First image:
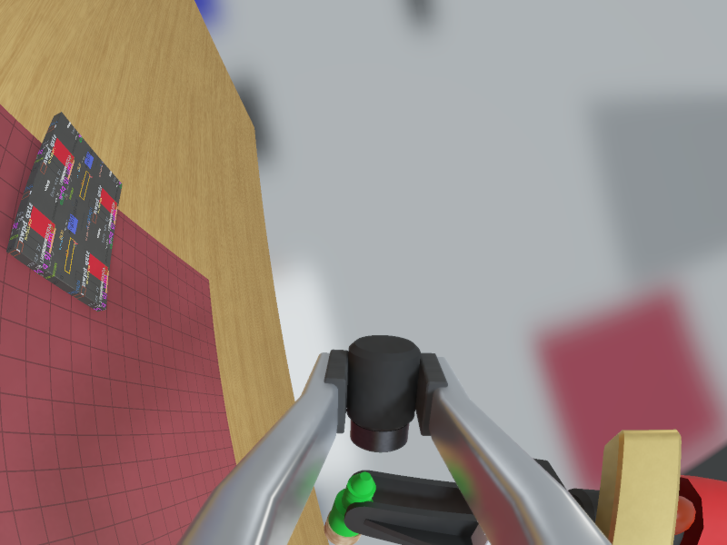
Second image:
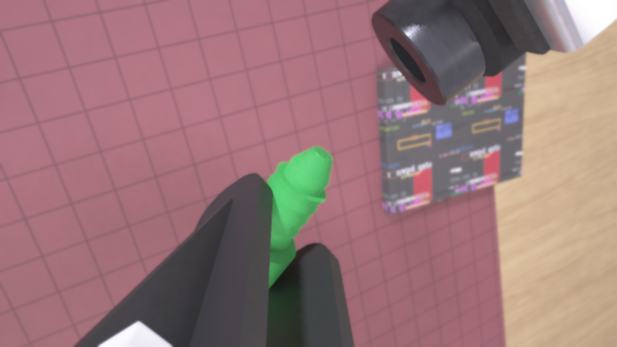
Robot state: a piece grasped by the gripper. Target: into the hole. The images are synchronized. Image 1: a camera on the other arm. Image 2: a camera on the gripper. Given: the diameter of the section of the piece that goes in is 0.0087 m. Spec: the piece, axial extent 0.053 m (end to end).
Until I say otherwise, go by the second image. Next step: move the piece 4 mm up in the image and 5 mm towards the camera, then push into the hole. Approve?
No. Swing the piece's rear end 14 degrees up in the image and 17 degrees towards the camera, pivoting on its tip. Then make that move, and push it straight in.
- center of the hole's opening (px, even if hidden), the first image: [378, 437]
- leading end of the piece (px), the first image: [365, 476]
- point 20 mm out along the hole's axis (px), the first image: [375, 482]
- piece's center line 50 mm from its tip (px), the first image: [343, 529]
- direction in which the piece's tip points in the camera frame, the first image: [0.22, -0.87, -0.45]
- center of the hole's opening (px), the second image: [406, 61]
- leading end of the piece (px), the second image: [323, 153]
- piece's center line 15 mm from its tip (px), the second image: [281, 209]
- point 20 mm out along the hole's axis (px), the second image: [316, 134]
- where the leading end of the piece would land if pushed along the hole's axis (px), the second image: [413, 81]
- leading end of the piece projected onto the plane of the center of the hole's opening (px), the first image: [368, 429]
